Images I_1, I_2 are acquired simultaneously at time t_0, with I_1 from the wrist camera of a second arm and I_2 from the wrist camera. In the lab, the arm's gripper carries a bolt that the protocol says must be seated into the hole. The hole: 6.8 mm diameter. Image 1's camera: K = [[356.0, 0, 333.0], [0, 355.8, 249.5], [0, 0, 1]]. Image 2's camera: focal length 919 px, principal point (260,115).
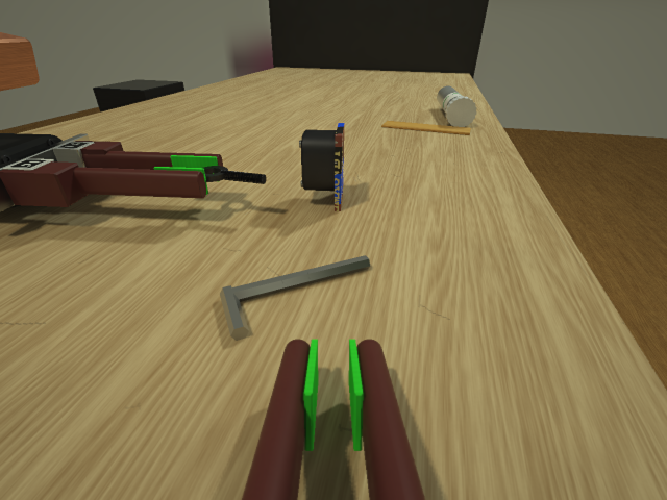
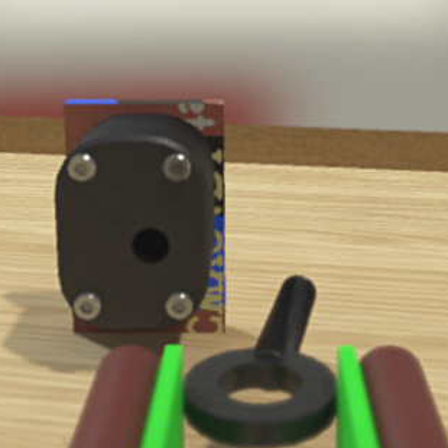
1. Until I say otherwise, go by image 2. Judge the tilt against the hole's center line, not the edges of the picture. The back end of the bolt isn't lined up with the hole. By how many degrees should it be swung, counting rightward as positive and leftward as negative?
+10°
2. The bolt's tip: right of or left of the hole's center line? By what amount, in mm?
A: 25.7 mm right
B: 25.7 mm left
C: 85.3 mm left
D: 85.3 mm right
A
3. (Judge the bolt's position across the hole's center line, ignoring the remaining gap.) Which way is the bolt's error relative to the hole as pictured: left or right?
Right
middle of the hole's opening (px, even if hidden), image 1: (303,164)
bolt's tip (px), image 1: (264,179)
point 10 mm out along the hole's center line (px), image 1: (288,164)
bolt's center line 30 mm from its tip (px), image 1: (218,174)
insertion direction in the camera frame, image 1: [1.00, 0.04, -0.06]
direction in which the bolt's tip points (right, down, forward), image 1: [0.97, 0.14, -0.21]
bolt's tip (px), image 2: (298,291)
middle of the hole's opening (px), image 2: (150,245)
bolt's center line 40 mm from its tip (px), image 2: (250,420)
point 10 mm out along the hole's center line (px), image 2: (143,265)
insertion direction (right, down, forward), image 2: [0.00, -0.20, 0.98]
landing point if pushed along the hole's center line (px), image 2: (294,249)
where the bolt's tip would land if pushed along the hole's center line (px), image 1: (297,180)
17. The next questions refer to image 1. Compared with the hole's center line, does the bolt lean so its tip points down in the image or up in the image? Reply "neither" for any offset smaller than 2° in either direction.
down
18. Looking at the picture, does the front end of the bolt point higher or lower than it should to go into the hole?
lower
